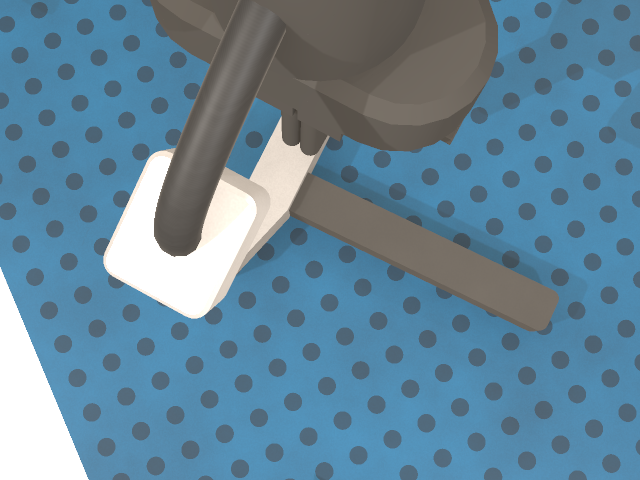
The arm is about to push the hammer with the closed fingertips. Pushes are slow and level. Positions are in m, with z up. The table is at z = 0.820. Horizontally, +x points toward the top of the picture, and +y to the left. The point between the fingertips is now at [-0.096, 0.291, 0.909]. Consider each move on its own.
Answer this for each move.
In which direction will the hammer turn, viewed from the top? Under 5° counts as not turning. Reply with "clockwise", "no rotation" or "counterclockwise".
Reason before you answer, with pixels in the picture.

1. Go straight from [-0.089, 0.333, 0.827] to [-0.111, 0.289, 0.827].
Center of mass: [293, 184]
Path: [233, 157] to [315, 196]
The line of the push goes through the center of mass.
That leaves almost no lever to turn it.
Answer: no rotation

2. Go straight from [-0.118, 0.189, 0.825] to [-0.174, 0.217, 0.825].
Center of mass: [293, 184]
Path: [499, 209] to [450, 313]
Looking along the push, its line passes 0.106 m left of the center of mass.
Pushing on the left turns it clockwise.
Answer: clockwise
